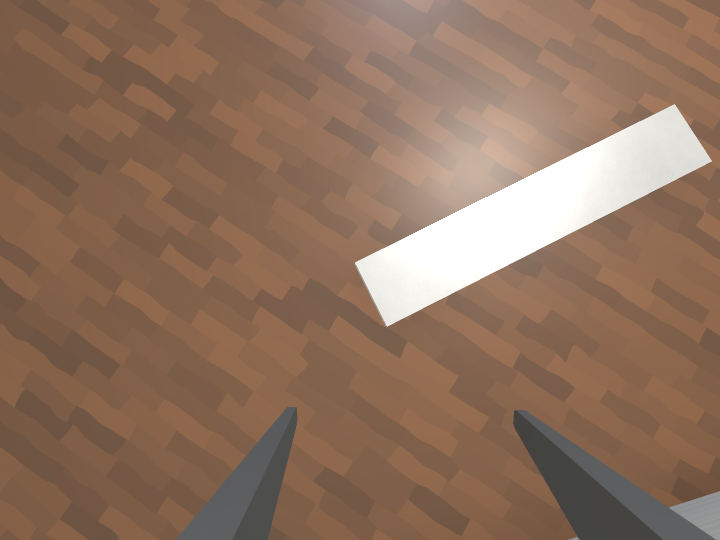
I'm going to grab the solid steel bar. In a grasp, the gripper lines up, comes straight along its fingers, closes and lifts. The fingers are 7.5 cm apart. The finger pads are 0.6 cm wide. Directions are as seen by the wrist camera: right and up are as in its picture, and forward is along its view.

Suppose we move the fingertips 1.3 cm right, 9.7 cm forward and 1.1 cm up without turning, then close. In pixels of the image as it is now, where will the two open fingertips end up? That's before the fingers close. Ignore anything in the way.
(346, 332) and (465, 333)

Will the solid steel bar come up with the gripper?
No.

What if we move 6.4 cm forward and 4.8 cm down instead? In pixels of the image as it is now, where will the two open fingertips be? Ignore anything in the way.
(319, 452) and (459, 454)

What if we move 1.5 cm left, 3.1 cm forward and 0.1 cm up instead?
(276, 382) and (448, 385)

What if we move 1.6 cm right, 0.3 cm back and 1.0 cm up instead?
(343, 389) and (565, 392)
